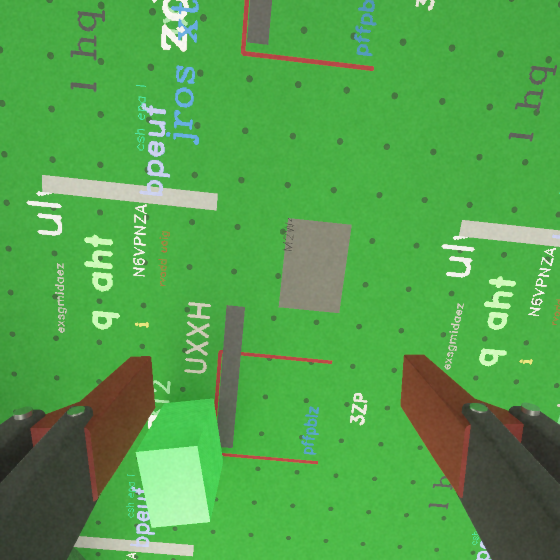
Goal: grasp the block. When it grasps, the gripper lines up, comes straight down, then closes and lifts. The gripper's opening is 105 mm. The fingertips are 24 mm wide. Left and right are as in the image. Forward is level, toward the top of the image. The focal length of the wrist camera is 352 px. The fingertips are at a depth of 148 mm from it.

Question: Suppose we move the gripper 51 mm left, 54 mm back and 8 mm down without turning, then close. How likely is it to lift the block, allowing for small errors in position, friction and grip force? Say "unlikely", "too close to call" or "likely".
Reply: too close to call

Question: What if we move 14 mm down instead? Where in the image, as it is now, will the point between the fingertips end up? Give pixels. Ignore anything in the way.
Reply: [277, 367]

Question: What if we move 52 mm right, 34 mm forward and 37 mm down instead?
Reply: [379, 285]
